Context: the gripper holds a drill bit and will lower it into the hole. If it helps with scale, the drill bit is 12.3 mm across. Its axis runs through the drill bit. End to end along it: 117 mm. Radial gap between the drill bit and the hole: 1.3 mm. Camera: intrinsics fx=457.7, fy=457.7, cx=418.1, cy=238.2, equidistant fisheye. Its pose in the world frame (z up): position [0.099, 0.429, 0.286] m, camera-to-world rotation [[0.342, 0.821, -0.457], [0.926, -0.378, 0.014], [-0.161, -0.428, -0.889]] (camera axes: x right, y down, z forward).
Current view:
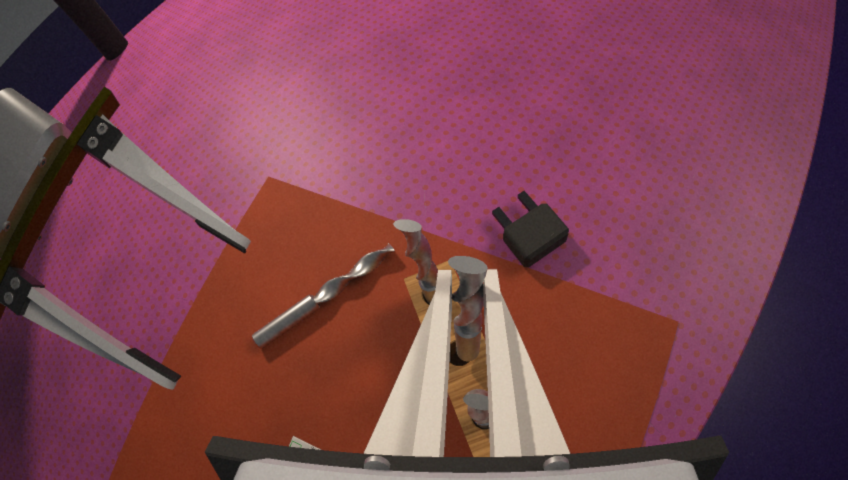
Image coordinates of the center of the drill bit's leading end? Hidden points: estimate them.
(468, 350)

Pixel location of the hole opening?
(459, 353)

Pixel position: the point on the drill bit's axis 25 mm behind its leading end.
(468, 339)

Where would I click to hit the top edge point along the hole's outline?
(459, 340)

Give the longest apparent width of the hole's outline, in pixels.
27

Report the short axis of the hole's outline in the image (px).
26

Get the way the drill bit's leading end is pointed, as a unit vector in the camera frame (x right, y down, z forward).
[0.10, 0.45, 0.89]

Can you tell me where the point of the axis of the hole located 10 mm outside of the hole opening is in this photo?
(457, 349)

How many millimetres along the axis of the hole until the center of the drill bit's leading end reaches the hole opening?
Can't tell exactly when looking along the axis: about 4 to 31 mm. A side view would settle it.

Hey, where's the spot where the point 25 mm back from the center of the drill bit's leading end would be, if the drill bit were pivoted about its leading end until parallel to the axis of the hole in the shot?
(465, 340)

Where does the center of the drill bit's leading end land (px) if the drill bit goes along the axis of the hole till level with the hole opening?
(468, 353)

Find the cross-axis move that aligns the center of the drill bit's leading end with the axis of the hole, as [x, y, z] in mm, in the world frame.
[-2.3, -4.8, 0.0]

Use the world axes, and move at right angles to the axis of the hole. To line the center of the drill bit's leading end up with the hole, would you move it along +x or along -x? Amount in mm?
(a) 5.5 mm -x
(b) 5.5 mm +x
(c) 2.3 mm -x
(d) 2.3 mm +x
c

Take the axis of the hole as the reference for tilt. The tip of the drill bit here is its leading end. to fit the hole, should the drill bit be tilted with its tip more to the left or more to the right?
right

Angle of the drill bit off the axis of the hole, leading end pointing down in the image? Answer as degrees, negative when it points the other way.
1.2

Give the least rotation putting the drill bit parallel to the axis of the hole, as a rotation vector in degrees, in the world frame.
[4, 0, 0]

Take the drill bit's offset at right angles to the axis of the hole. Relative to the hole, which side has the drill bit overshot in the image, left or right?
Right

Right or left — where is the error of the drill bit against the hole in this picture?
Right

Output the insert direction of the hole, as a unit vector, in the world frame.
[0.00, 0.00, -1.00]

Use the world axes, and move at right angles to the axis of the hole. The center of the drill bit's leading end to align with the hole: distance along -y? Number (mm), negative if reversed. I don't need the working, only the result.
4.8

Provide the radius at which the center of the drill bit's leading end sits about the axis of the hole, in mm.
5.3
